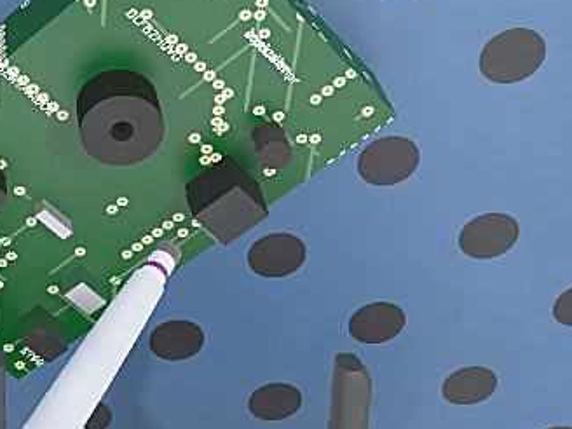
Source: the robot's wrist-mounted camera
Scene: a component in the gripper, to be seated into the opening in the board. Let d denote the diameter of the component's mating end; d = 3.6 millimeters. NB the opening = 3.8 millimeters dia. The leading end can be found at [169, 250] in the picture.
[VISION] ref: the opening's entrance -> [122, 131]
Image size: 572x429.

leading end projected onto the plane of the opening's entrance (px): [144, 134]
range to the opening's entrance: 19.1 cm
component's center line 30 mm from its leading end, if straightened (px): [205, 415]
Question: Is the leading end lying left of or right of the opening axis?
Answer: right
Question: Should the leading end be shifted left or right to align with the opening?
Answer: left
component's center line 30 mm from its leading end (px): [69, 403]
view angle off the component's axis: 48 degrees
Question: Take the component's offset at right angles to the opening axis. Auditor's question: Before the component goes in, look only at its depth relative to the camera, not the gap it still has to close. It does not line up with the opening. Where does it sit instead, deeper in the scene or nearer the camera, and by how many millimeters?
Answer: Deeper in the scene, 1.3 mm
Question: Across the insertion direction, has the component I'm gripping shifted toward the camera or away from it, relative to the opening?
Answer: It has shifted away from the camera.
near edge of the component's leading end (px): [167, 240]
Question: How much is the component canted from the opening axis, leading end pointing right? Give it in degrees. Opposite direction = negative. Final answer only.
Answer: 32
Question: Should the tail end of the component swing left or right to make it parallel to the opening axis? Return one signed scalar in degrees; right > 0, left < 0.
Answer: 32
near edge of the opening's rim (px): [120, 121]
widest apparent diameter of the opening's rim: 24 px
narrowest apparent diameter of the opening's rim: 20 px
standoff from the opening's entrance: 28.6 mm
